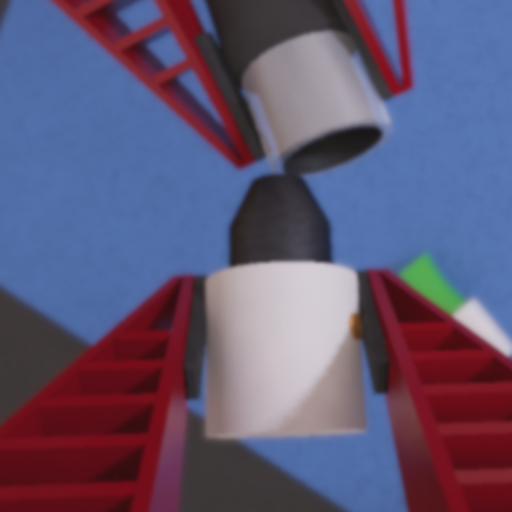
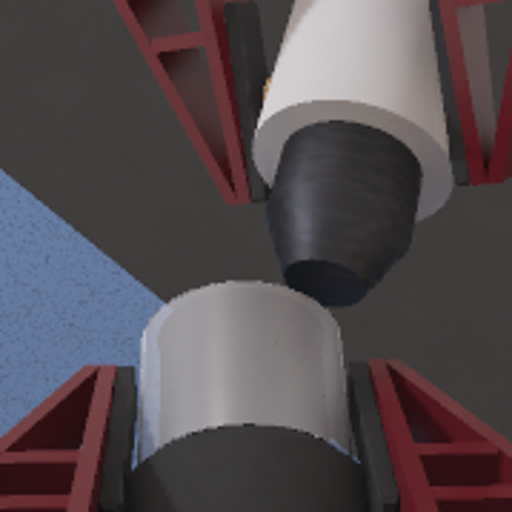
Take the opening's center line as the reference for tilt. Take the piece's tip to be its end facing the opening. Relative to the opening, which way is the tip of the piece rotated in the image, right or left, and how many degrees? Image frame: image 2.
Left, 15 degrees
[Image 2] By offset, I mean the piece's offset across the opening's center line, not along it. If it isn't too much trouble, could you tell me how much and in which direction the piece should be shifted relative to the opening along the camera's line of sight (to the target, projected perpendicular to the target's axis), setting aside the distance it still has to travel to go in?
5.3 mm away from the camera
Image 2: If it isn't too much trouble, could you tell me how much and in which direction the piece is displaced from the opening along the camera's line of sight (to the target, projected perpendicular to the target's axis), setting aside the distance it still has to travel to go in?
5.3 mm toward the camera
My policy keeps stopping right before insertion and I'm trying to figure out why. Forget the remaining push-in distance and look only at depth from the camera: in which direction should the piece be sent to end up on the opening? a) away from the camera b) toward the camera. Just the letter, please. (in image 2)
a
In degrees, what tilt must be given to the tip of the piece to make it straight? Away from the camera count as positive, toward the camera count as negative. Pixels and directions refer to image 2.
-6°
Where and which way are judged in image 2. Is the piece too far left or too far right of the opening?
right
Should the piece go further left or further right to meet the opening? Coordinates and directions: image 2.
left
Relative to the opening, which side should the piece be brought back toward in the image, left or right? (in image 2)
Left
